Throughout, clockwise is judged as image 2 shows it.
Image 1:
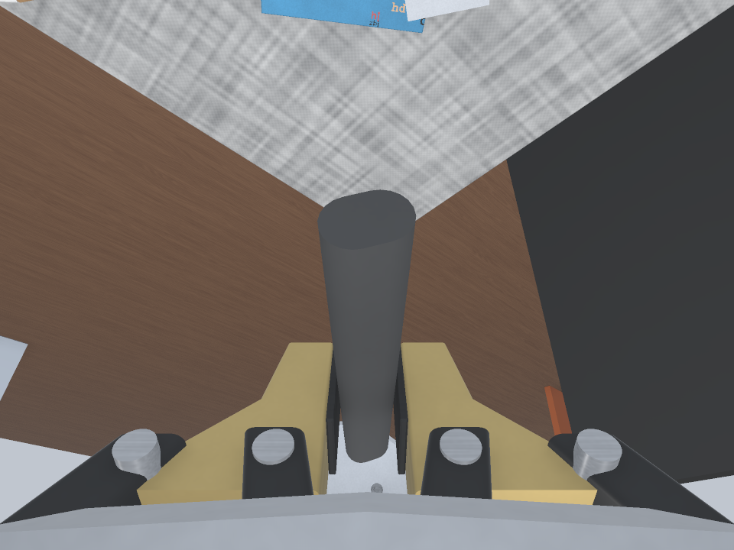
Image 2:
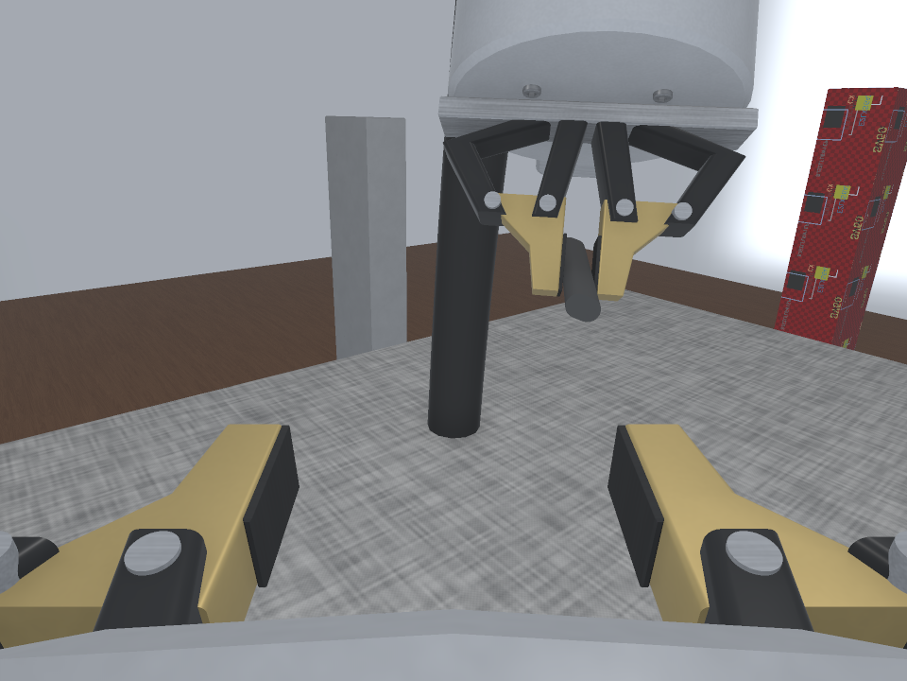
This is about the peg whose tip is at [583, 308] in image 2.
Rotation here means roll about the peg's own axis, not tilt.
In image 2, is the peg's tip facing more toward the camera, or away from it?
toward
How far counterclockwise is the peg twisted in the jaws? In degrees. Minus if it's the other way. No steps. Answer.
-18
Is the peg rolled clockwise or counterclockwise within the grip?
clockwise
